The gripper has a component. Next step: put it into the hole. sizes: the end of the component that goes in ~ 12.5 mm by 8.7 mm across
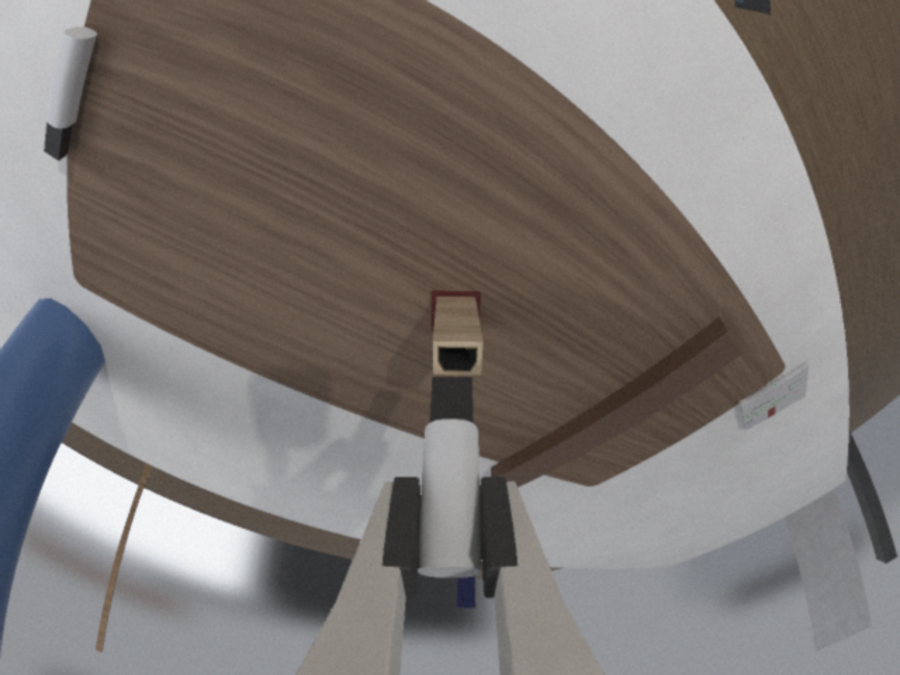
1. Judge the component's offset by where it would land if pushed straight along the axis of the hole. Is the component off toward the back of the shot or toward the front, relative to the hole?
Toward the back

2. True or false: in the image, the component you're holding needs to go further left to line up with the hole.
False

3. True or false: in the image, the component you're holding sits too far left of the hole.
True

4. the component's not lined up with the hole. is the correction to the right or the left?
to the right

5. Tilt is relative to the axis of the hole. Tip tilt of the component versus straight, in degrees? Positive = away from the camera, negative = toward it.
-18°

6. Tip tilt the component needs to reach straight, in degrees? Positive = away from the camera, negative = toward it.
+18°

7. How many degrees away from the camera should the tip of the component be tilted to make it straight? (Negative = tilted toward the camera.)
18°
